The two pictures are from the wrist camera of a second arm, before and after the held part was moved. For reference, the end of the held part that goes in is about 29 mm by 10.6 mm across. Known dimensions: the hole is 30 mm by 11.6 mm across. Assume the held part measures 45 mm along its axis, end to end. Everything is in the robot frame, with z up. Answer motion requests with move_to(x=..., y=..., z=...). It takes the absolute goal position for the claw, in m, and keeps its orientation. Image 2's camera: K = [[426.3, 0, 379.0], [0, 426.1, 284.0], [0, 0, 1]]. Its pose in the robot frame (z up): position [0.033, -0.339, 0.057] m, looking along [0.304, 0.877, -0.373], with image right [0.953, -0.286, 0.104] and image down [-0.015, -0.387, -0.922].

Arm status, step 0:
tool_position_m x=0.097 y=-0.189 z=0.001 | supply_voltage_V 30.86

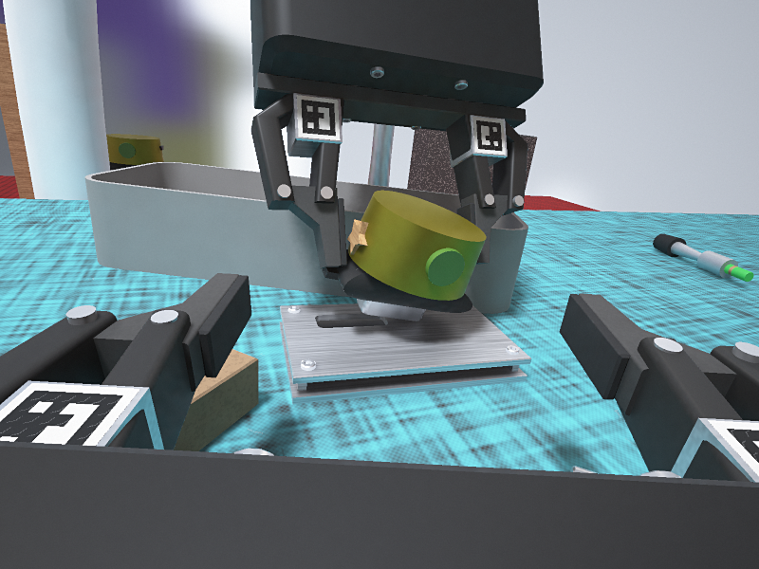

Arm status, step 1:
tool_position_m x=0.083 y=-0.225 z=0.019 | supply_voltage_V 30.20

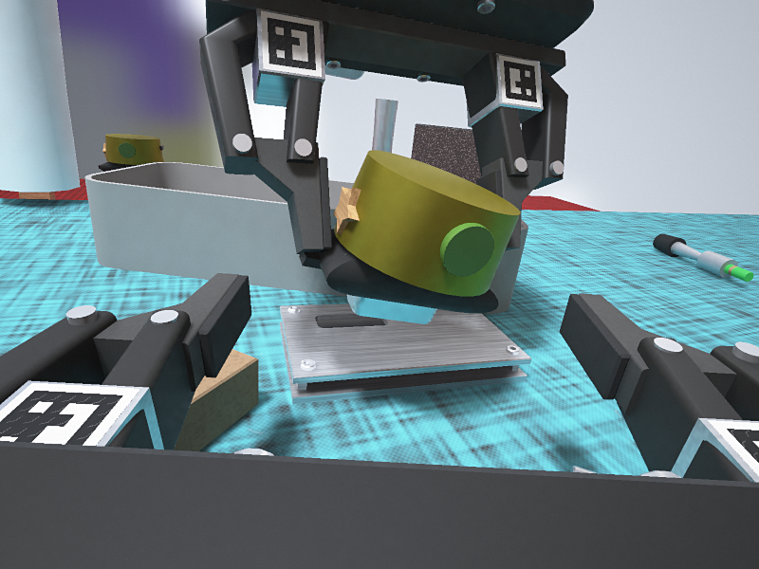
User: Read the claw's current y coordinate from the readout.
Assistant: -0.225

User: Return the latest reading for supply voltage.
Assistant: 30.20 V

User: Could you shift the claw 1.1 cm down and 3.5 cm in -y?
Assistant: move_to(x=0.083, y=-0.260, z=0.008)
